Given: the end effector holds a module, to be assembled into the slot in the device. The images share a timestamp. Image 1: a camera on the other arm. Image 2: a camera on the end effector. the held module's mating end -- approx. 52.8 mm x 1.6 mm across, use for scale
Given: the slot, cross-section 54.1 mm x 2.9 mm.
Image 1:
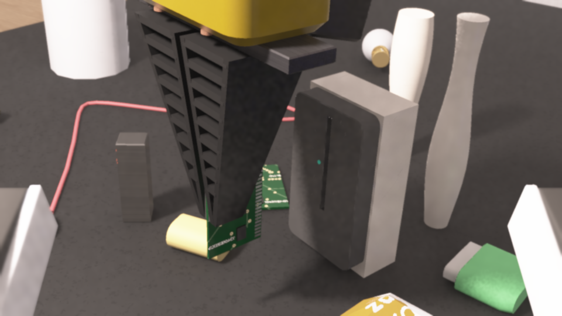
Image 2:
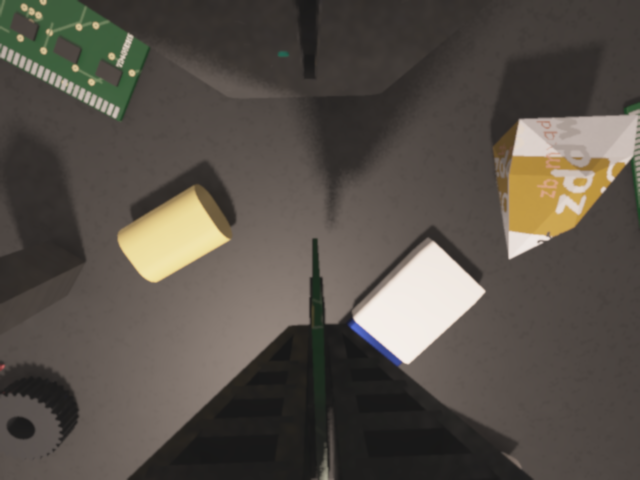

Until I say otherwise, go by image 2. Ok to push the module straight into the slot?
Yes. It's lined up and straight, so push it straight in.
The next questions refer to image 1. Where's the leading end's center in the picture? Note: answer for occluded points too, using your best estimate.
(261, 190)
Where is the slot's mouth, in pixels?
(325, 165)
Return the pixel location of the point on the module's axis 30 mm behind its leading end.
(208, 211)
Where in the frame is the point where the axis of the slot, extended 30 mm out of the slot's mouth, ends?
(279, 183)
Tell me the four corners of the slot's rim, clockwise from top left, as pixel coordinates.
(327, 116), (331, 118), (323, 211), (319, 208)
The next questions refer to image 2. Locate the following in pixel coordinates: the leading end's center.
(315, 267)
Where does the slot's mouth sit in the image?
(309, 52)
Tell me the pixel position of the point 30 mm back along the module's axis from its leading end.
(319, 390)
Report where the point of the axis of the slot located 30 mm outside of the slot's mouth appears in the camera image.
(314, 216)
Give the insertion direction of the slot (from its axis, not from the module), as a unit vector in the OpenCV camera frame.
[-0.03, -0.97, -0.26]
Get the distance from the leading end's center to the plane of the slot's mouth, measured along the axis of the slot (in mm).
40.8 mm
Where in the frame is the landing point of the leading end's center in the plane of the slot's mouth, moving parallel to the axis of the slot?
(309, 52)
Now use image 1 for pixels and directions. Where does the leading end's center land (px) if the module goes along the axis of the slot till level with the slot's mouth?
(325, 166)
